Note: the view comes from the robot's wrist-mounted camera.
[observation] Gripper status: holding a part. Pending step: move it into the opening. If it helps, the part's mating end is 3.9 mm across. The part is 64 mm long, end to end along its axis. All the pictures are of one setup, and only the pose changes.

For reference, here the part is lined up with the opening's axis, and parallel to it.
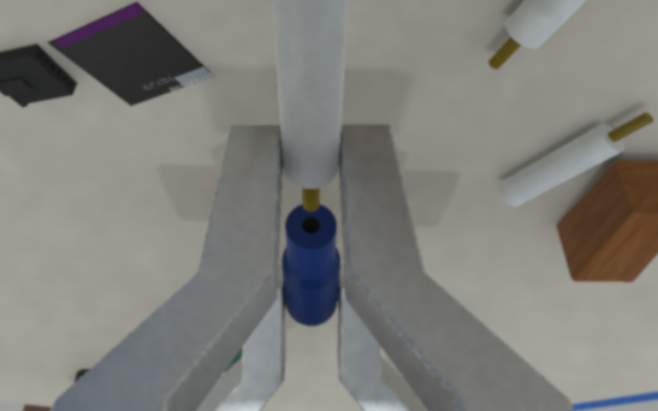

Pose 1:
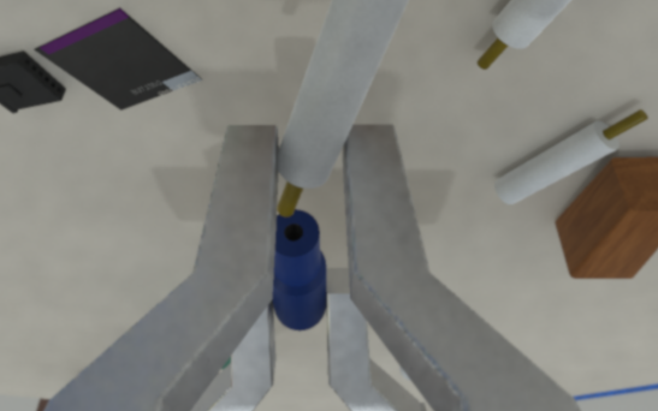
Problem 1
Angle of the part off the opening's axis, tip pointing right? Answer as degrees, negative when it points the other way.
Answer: -18
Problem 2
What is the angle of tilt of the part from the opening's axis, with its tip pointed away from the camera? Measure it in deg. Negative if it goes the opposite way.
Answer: -5
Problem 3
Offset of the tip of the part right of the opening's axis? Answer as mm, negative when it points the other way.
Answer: -1
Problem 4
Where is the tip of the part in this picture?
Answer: (285, 210)
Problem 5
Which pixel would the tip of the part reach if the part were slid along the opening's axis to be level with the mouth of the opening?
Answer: (287, 233)

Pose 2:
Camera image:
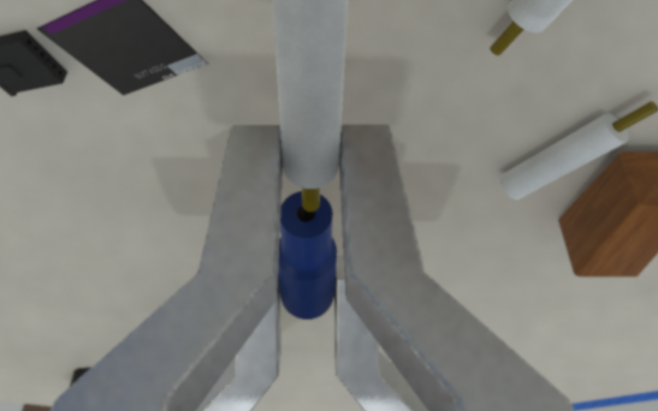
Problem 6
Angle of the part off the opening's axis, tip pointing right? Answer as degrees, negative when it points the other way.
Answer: 0
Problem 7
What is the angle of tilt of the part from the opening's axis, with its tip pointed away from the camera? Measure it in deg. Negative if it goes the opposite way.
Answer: 0
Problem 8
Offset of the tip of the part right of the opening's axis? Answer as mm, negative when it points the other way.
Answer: 1
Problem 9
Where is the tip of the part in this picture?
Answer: (311, 204)
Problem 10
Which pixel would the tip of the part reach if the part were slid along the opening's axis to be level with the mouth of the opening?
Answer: (311, 211)

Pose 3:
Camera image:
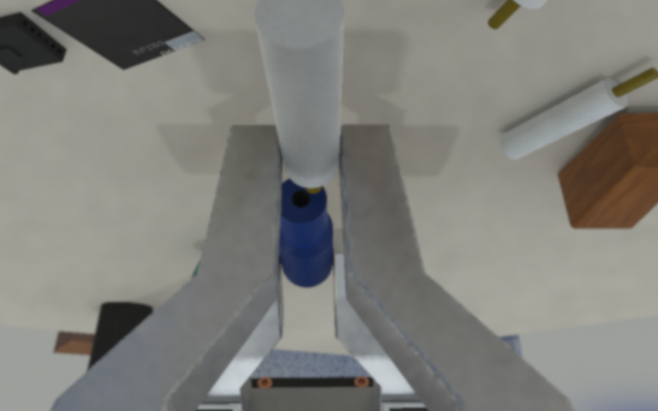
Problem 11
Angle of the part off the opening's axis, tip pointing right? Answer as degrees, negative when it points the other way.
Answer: 1
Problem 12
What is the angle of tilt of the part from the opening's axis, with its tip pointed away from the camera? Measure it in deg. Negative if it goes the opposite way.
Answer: 8
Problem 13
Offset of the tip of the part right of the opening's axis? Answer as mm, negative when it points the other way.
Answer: 3
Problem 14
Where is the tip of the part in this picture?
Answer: (313, 185)
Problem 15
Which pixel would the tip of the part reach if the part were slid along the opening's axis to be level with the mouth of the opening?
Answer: (313, 192)

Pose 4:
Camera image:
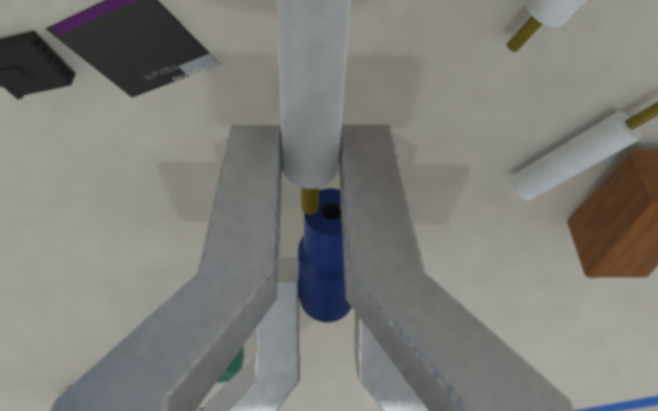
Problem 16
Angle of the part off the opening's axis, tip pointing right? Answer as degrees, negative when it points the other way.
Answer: 0
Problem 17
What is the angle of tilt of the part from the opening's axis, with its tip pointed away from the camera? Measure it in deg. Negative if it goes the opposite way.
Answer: -2
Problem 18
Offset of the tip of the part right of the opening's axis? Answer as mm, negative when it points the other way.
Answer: -5
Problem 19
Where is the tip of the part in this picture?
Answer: (309, 207)
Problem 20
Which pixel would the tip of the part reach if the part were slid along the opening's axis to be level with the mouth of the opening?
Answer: (309, 208)

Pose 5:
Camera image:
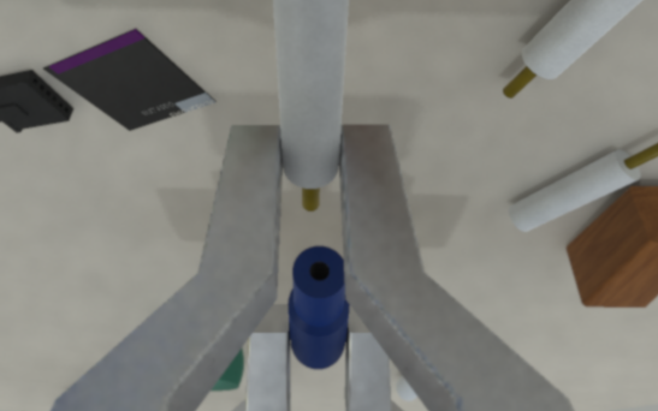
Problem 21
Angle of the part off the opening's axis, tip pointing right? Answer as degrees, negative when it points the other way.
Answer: 0
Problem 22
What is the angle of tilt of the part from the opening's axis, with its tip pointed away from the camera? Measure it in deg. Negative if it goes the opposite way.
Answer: 0
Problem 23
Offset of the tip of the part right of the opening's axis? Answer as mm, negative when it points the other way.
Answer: -2
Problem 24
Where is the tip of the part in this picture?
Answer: (310, 204)
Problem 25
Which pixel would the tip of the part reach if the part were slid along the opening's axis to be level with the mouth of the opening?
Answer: (310, 228)

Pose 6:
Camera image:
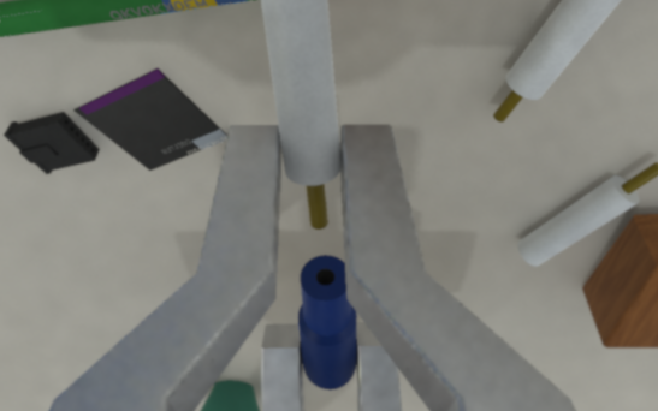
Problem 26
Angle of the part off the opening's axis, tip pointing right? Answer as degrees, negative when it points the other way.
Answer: 3
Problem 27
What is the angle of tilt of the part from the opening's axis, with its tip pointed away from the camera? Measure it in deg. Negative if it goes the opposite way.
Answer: -10
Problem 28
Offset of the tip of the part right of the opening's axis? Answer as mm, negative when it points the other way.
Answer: -1
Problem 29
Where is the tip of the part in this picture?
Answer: (319, 223)
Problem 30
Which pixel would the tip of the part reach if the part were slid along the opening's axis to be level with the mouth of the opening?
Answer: (322, 281)
